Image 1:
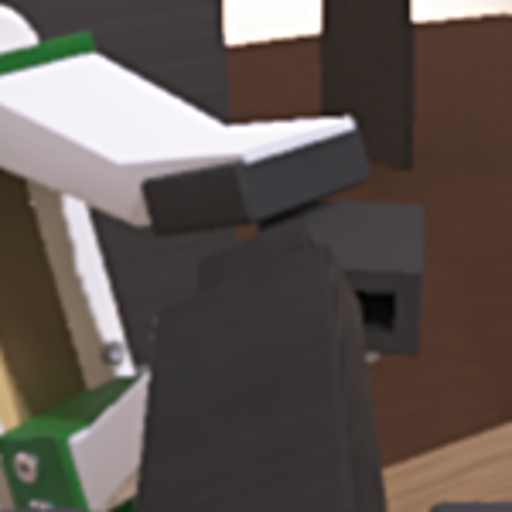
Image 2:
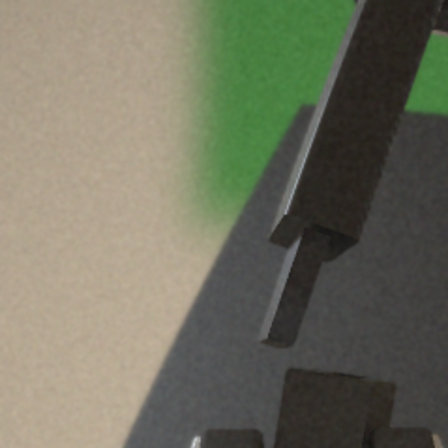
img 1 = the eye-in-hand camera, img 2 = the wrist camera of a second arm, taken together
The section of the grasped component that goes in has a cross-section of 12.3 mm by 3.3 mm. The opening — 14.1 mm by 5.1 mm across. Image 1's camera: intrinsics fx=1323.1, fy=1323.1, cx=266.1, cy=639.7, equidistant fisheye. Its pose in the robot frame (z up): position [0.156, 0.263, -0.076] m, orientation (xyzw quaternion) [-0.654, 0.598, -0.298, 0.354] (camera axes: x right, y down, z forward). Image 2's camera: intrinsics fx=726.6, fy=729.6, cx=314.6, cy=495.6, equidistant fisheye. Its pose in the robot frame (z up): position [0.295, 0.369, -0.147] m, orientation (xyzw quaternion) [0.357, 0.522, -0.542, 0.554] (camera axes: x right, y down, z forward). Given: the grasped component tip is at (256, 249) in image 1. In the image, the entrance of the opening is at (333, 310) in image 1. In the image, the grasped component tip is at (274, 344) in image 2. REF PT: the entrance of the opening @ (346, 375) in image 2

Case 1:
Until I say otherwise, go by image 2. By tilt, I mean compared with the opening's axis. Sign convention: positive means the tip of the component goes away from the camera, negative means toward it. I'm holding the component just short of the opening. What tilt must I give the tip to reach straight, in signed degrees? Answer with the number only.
5
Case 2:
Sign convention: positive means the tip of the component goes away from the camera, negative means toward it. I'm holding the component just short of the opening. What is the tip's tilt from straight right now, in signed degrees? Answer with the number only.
-5
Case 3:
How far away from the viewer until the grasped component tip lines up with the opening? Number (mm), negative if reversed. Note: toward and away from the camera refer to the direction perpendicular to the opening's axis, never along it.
6.1
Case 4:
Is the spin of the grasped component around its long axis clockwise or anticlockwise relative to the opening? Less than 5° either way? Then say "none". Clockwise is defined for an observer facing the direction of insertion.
anticlockwise
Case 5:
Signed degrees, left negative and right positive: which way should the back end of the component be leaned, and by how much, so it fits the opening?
-9°
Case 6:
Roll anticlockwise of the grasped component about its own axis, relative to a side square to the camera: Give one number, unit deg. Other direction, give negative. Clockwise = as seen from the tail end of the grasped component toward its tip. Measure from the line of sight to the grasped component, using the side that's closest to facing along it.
6
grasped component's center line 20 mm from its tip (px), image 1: (257, 344)
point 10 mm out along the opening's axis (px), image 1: (327, 345)
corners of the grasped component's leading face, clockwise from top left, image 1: (201, 258), (298, 217), (310, 240), (214, 281)
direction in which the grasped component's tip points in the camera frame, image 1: [-0.01, -0.70, 0.71]
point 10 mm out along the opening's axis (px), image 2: (359, 301)
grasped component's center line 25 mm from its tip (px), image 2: (336, 163)
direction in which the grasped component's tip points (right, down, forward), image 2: [-0.32, 0.94, 0.11]
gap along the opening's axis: 2.5 mm
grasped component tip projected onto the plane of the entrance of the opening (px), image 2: (271, 363)
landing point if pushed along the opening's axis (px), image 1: (258, 242)
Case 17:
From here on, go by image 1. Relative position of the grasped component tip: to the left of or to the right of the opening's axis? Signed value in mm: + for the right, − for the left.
-10.0
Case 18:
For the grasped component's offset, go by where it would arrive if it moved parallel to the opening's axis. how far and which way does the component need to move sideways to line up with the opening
10.0 mm right
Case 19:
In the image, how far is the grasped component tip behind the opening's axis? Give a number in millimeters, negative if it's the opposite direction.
-6.0
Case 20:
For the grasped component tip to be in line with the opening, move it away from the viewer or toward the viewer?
away
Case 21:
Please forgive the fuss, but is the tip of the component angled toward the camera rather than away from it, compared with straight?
Yes
